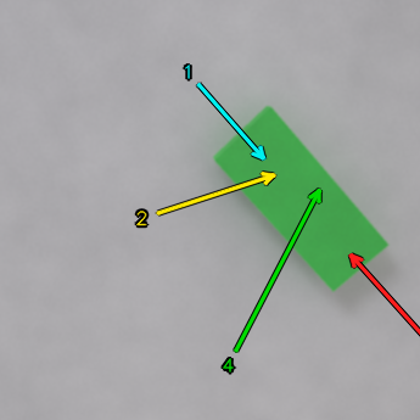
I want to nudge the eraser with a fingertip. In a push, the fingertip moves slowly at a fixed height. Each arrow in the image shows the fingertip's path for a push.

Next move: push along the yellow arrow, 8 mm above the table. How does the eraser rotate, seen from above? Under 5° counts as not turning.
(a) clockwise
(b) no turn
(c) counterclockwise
a
